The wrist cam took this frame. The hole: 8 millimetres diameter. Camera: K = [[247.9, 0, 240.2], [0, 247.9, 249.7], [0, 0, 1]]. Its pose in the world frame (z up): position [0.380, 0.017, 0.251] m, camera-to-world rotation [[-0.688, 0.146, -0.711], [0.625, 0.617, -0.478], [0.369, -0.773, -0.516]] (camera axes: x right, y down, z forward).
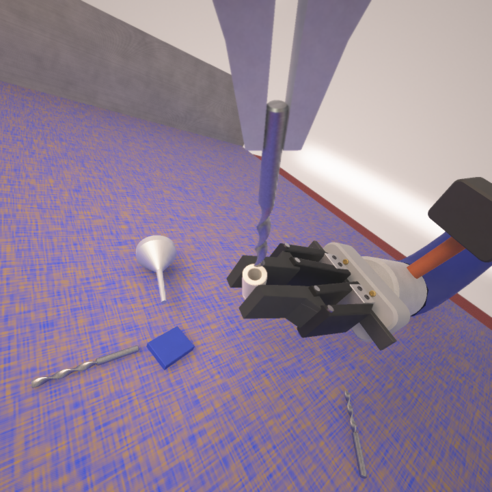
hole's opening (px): (254, 274)
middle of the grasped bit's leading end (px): (259, 264)
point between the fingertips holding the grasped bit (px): (271, 144)
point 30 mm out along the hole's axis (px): (257, 241)
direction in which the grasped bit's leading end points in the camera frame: [0.00, 0.59, 0.81]
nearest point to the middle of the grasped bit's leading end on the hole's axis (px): (255, 265)
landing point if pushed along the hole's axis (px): (258, 273)
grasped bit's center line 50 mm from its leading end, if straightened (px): (267, 192)

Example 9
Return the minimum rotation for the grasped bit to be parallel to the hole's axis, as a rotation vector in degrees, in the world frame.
[0, 0, 0]

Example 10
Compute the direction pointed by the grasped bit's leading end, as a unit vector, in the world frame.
[-0.49, -0.03, -0.87]

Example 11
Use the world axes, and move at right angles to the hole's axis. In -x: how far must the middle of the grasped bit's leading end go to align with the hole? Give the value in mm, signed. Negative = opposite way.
-1.6

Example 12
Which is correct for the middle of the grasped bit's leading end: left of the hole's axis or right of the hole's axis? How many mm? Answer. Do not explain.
right, 1.9 mm

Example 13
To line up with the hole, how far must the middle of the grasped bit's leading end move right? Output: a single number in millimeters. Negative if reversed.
-1.9

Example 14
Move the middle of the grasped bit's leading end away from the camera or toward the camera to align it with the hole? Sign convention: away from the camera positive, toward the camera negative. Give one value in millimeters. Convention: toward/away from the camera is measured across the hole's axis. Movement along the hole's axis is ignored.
-0.7
